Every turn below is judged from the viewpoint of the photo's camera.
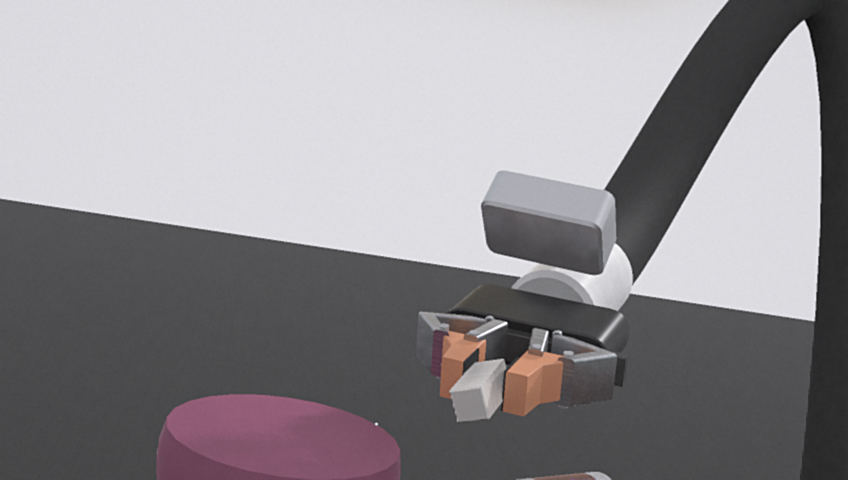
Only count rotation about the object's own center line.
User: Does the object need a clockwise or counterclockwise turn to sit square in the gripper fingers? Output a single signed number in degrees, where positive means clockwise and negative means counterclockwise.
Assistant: 19
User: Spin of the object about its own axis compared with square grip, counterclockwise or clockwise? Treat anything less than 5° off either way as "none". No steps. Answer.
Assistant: counterclockwise
